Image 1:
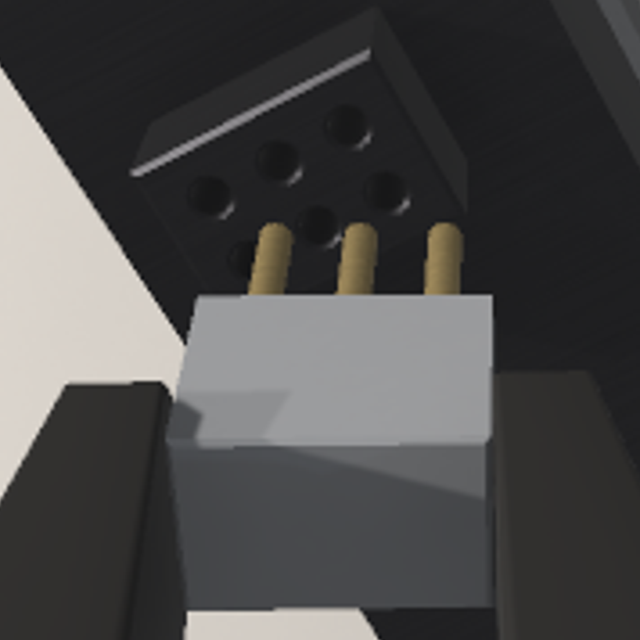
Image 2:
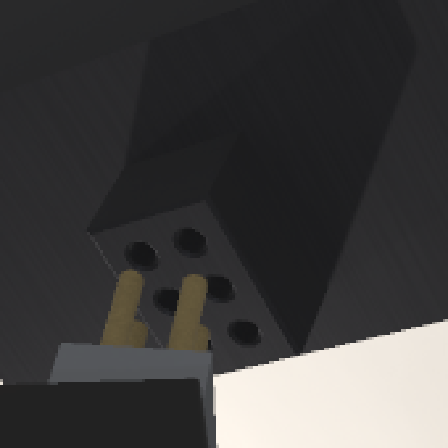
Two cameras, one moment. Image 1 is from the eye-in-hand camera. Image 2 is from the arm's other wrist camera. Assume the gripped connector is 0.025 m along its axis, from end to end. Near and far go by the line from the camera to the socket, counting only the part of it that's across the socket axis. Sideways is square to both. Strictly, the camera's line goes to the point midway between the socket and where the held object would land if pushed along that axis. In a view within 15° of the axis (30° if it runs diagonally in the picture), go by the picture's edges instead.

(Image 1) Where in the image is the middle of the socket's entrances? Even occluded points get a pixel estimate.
(299, 195)
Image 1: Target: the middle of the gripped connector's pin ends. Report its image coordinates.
(363, 273)
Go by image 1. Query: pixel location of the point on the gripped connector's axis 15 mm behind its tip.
(347, 413)
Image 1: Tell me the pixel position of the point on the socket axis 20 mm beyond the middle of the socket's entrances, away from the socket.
(273, 317)
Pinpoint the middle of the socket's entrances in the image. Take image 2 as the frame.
(193, 295)
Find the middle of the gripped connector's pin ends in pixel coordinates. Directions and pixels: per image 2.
(166, 331)
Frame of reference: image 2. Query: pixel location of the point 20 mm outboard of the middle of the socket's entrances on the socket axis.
(119, 444)
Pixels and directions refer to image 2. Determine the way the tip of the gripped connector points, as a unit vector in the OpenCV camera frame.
[0.07, -0.68, 0.73]
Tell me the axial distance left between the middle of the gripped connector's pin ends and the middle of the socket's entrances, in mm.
10.8 mm
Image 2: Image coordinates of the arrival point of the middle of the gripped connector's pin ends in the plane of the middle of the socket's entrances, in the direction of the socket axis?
(205, 255)
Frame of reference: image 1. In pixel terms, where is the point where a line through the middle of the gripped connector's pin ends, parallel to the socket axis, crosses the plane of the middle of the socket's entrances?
(370, 211)
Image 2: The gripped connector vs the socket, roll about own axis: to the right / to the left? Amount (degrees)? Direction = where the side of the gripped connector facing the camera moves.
right, 27.4 degrees
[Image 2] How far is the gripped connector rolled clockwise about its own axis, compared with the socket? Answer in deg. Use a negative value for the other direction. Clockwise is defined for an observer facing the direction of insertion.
27.4
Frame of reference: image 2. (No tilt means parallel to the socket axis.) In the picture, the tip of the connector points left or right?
left
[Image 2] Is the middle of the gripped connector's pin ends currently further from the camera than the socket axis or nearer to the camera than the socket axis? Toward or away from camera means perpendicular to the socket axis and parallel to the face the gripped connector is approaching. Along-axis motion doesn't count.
nearer
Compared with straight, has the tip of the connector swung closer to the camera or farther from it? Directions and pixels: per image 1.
closer
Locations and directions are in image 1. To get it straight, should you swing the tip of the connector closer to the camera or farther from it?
farther
